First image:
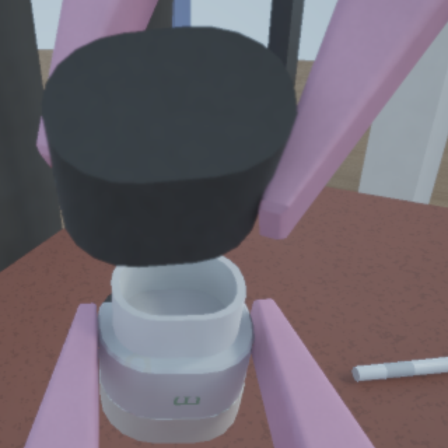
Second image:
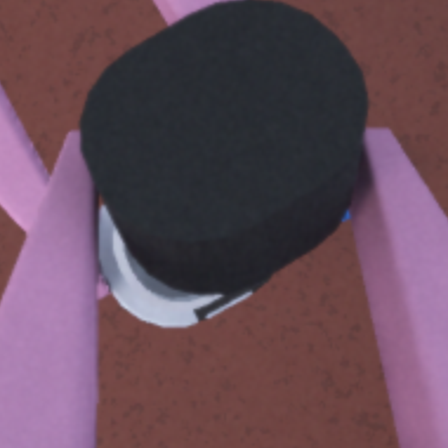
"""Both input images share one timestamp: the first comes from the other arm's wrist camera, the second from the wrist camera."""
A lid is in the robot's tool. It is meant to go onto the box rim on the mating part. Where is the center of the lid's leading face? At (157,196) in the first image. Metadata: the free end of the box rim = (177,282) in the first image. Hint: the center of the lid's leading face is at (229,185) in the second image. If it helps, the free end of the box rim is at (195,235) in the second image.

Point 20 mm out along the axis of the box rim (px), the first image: (184,199)
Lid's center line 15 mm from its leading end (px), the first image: (162,134)
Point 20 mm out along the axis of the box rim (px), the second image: (208,234)
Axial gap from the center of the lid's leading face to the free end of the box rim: 24 mm
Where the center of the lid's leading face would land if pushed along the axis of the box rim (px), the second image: (210,194)
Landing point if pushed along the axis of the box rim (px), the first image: (152,299)
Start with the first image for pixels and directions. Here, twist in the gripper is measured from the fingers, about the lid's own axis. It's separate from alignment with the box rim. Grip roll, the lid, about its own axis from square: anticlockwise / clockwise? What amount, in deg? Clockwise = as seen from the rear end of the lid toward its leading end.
30° anticlockwise
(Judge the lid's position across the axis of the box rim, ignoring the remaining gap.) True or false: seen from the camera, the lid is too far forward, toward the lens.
True
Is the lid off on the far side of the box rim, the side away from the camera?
No
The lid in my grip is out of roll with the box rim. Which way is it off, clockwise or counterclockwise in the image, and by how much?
Counterclockwise, by 3°.
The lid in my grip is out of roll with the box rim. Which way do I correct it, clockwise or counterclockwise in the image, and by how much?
Clockwise, by 3°.
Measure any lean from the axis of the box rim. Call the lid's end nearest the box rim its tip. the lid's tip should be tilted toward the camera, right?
yes
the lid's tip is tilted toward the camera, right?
no
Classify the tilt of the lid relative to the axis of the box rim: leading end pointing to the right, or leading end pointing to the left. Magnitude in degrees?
2° left
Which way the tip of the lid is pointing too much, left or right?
It points too much to the left.
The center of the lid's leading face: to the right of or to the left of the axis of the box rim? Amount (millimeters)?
5 mm left
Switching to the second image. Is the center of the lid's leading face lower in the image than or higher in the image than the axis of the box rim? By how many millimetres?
6 mm higher
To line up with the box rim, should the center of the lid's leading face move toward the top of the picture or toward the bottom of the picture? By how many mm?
6 mm down
